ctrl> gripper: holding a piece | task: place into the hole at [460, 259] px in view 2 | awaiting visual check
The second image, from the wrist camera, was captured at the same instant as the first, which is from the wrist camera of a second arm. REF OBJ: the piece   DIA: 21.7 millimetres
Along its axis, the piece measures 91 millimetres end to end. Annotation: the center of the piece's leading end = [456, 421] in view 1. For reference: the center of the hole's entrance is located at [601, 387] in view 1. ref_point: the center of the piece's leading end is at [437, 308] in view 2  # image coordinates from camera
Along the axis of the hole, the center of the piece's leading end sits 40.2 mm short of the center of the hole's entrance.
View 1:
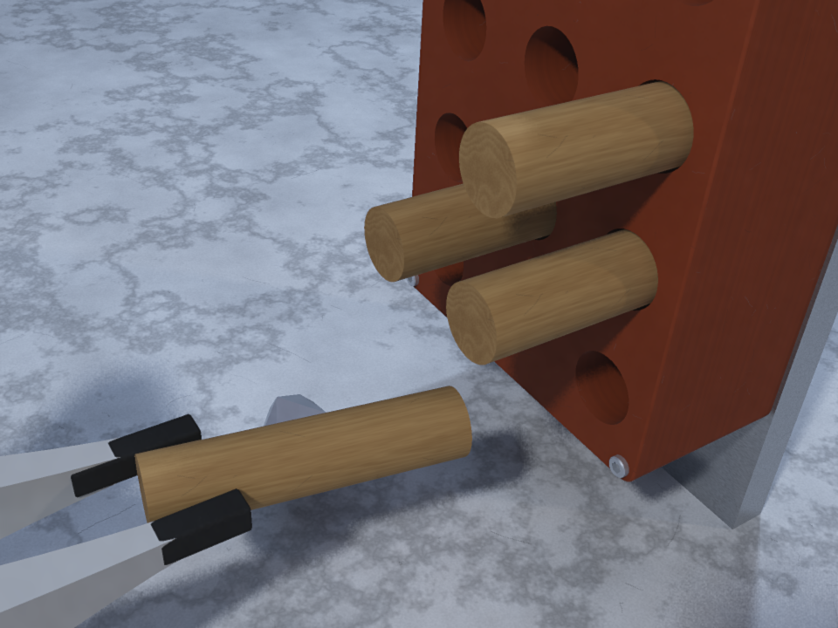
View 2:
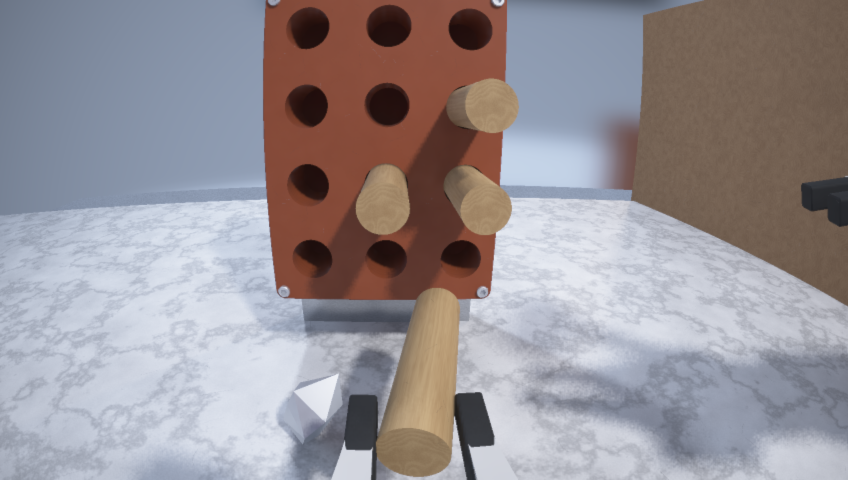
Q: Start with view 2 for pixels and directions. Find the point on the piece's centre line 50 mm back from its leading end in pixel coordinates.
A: [427, 370]
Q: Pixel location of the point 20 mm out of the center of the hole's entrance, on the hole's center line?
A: [466, 273]
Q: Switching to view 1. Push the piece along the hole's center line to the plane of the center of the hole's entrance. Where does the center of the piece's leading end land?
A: [560, 379]
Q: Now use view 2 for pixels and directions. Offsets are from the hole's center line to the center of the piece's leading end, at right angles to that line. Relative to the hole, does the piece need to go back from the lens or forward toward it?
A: Forward toward the lens, 3.3 mm.
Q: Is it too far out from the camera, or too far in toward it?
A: Too far out from the camera, 3.3 mm.
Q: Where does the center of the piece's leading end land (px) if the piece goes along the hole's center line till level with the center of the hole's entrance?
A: [430, 274]
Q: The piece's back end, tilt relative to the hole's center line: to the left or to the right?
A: Left
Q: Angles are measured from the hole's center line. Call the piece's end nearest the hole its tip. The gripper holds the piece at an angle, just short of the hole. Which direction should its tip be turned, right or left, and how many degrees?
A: Left, 9 degrees
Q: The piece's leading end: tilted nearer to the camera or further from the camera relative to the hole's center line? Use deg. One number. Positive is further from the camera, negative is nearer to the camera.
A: 4
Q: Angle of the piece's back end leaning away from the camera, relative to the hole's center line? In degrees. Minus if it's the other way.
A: -4
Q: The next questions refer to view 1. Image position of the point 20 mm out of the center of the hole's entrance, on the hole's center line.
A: [549, 409]
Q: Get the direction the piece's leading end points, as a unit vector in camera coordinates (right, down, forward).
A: [0.92, -0.17, 0.35]
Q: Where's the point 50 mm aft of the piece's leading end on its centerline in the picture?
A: [294, 459]
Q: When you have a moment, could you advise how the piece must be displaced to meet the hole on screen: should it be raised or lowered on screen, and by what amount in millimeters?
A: Lowered, 7.0 mm
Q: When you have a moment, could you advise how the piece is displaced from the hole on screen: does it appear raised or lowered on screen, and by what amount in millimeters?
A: Raised, 7.0 mm
